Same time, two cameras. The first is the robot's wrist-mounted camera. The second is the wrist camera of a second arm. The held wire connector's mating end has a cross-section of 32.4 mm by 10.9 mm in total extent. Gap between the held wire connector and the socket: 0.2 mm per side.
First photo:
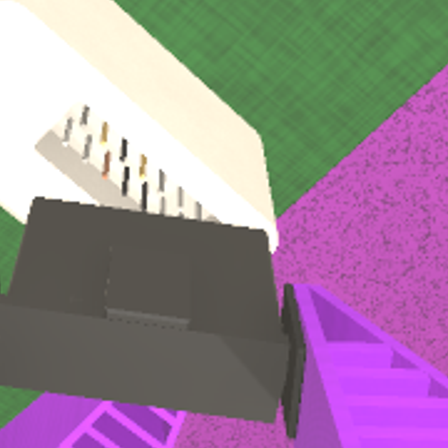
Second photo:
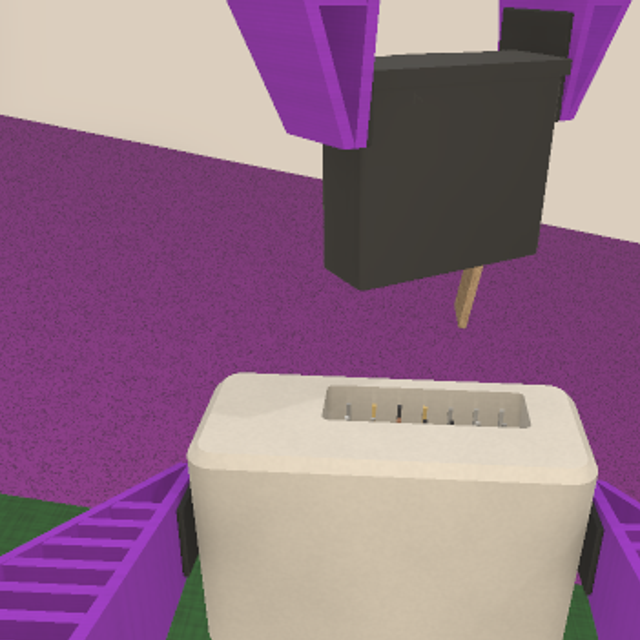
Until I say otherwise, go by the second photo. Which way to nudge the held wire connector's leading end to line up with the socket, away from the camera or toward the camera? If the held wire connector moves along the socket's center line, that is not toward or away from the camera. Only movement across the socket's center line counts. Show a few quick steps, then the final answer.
The second photo: leading end at (433, 260), socket at (425, 405)
The first photo: leading end at (145, 246), socket at (132, 189)
Let g be the gap along the axis, d the offset away from the second photo's camera, and s the offset to the right in the second photo
s ≈ -0.3 mm
In the second photo it looks 21.7 mm out along the axis: 0.86 g + 0.5 d = 21.7
In the first photo it looks 7.6 mm out along the axis: 0.45 g - 0.67 d + 0.59 s = 7.6
Solving: g = 23.0 mm, d = 3.8 mm
So: toward
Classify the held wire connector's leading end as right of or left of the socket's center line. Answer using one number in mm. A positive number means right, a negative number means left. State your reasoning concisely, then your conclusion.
Leading end at (433, 260), socket at (425, 405)
Gap along the axis ≈ 22.9 mm
Pushed straight in, it lands at (425, 394)
Its miss has a component of 1.6 px left
Scale that way ≈ 6.14 px/mm
Offset = 1.6 / 6.14 = 0.3 mm
So: -0.3
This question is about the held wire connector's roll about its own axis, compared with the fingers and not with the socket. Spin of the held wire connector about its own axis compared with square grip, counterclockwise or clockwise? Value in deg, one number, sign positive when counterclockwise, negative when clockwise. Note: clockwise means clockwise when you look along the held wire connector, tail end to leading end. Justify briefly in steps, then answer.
Across its leading end, its midline runs from (339, 279) to (516, 244)
Square in the fingers, that would run from (347, 284) to (507, 240)
So it's rolled about 7° clockwise
So: -7
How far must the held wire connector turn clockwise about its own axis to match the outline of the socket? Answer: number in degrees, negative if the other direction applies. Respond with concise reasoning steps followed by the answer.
Across its leading end, its midline runs from (339, 279) to (516, 244)
Matched to the socket, that would run from (325, 256) to (542, 264)
So it's rolled about 35° counterclockwise
So: 35
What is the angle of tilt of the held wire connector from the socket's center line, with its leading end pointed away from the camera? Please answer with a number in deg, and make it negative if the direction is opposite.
0
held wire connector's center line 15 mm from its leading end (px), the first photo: (142, 305)
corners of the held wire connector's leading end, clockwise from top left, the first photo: (32, 194), (269, 229), (253, 296), (24, 263)
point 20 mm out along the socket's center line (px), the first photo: (127, 253)
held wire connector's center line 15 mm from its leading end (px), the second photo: (440, 157)
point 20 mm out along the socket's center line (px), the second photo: (433, 288)
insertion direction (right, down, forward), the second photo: [-0.03, 0.85, 0.53]
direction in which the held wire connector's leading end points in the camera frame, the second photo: [-0.03, 0.85, 0.53]
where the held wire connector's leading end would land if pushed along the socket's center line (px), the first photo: (149, 173)
